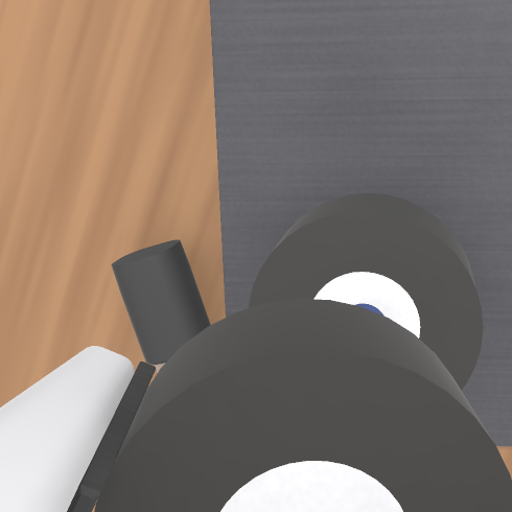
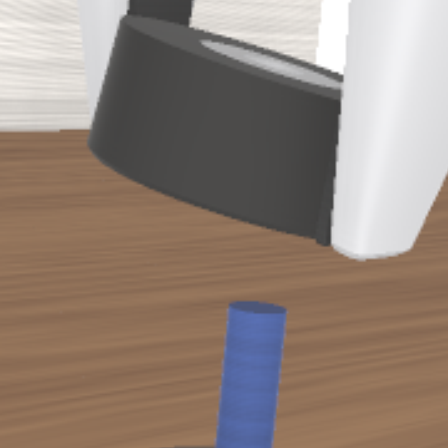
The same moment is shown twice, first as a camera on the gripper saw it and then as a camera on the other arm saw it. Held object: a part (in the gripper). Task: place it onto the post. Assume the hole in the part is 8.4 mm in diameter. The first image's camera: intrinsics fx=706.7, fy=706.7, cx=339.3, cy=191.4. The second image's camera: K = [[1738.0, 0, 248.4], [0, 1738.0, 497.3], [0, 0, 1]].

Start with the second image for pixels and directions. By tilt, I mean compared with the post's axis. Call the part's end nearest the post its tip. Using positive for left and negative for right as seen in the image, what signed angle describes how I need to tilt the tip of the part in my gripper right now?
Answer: -11°

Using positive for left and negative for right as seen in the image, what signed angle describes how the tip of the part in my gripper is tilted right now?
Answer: 11°

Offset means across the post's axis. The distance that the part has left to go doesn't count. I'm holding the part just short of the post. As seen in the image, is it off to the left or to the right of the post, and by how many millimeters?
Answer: To the left, 4.6 mm

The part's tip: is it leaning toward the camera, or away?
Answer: away

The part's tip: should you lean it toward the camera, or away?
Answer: toward

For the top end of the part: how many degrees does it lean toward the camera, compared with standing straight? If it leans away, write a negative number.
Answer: +2°
